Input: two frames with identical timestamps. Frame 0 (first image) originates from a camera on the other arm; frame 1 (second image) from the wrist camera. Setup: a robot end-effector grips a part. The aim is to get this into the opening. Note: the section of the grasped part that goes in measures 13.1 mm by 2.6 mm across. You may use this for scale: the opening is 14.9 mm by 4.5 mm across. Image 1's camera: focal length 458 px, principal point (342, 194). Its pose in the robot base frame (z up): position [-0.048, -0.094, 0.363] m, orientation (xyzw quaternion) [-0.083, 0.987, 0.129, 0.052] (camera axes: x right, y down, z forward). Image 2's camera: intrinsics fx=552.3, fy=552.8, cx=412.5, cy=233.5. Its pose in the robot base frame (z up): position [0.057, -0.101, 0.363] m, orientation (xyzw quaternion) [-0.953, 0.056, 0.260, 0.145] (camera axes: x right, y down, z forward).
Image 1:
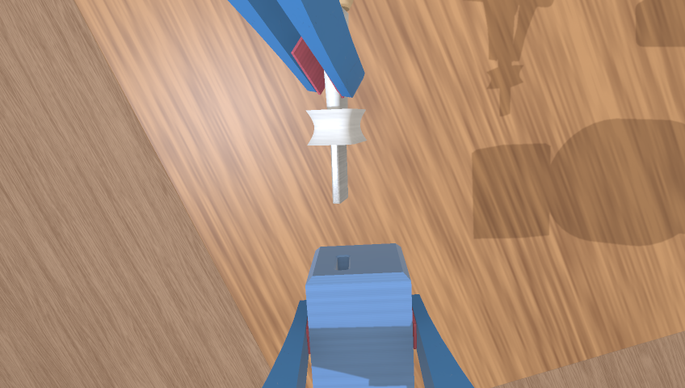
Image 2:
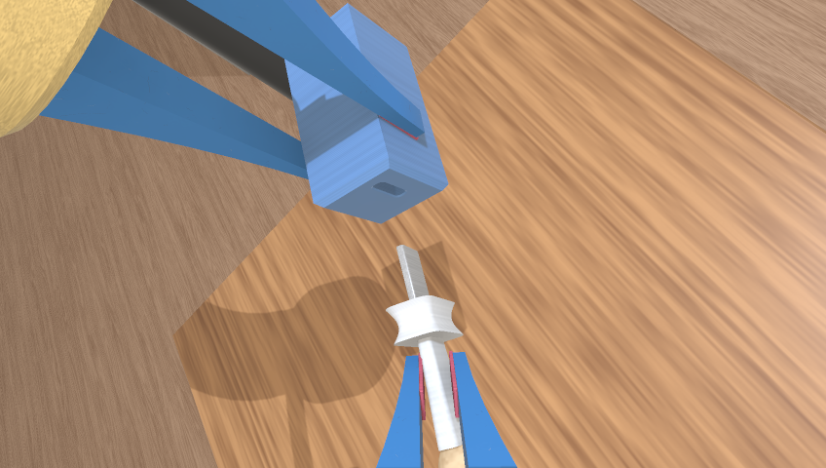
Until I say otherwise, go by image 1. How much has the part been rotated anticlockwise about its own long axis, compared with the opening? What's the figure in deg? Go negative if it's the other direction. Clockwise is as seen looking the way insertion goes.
-12
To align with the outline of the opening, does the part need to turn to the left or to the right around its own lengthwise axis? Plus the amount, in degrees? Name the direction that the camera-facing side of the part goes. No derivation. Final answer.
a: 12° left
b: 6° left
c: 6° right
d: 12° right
d
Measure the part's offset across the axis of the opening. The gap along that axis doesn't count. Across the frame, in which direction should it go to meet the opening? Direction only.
left
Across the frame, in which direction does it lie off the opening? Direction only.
right
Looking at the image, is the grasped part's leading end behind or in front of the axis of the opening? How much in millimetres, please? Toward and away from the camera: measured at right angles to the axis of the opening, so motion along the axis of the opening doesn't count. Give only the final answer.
Behind, 2 mm
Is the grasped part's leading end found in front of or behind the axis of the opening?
Behind
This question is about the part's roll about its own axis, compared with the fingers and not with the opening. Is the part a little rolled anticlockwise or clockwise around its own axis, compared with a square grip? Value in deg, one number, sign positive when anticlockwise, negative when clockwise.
22
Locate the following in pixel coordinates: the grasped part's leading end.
(340, 200)
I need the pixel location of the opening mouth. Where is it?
(342, 262)
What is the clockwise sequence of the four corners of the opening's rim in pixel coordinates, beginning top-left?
(337, 255), (349, 255), (348, 269), (335, 269)
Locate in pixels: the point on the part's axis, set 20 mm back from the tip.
(338, 143)
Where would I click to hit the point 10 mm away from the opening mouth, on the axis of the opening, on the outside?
(340, 235)
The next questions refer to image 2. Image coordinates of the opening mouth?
(389, 190)
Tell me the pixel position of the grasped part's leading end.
(407, 249)
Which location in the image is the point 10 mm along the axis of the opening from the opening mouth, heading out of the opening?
(396, 215)
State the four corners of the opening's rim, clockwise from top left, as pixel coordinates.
(371, 188), (381, 182), (407, 192), (397, 197)
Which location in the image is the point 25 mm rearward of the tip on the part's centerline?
(425, 320)
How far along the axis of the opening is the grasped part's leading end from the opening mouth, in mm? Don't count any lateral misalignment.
22 mm
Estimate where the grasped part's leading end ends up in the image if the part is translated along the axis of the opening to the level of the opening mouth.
(392, 192)
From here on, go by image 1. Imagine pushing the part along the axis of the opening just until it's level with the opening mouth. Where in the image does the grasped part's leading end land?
(344, 260)
